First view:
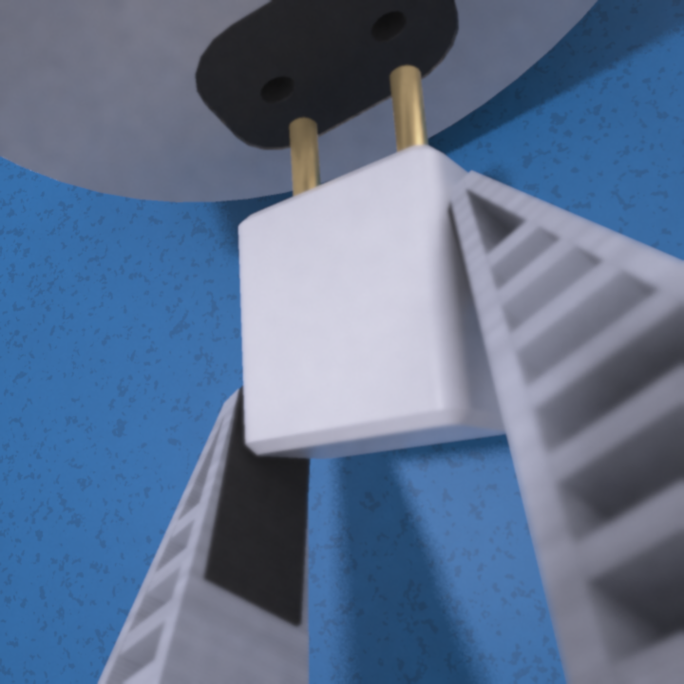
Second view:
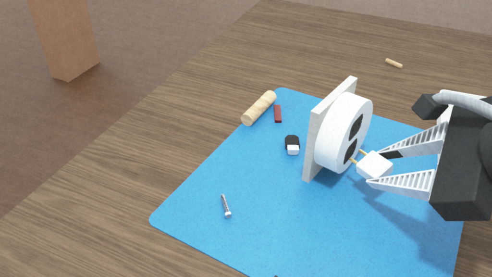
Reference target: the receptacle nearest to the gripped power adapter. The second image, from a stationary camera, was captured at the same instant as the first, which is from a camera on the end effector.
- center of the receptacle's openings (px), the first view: (332, 59)
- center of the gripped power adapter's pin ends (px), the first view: (351, 99)
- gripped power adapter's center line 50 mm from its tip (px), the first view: (378, 429)
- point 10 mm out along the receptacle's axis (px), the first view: (355, 110)
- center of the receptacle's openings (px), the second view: (350, 151)
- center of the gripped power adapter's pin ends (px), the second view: (354, 154)
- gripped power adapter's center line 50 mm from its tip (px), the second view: (383, 174)
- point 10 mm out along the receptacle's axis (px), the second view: (357, 154)
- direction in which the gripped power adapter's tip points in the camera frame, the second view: [-0.59, -0.50, 0.63]
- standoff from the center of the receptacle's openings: 6 mm
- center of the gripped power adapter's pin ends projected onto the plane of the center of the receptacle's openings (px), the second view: (350, 152)
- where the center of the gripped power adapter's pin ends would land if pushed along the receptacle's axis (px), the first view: (336, 66)

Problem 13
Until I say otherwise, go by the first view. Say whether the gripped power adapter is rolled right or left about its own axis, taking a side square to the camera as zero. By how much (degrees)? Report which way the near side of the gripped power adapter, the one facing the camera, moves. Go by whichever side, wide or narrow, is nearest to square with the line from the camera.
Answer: left, 33 degrees

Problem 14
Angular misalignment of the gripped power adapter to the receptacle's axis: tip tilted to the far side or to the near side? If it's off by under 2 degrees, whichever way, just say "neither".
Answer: neither

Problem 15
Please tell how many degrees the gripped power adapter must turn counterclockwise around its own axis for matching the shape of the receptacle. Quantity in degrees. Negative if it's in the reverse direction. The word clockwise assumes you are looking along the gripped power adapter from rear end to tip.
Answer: -18

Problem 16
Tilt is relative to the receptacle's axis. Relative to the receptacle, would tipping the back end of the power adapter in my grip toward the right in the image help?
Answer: Yes

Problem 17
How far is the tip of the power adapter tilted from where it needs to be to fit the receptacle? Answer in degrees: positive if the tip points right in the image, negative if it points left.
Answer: +17°

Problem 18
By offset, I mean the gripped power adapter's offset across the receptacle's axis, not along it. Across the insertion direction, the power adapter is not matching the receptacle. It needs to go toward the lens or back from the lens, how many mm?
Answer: Toward the lens, 2 mm.

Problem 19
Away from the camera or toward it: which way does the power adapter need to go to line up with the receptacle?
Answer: toward

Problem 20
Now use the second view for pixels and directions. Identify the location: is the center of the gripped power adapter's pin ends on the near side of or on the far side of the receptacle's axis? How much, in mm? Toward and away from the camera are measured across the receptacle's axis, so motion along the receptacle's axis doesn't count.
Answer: far side, 1 mm

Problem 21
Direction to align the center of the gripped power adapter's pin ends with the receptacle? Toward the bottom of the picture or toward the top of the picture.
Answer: up

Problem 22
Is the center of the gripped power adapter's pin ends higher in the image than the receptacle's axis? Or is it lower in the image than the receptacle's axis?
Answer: lower
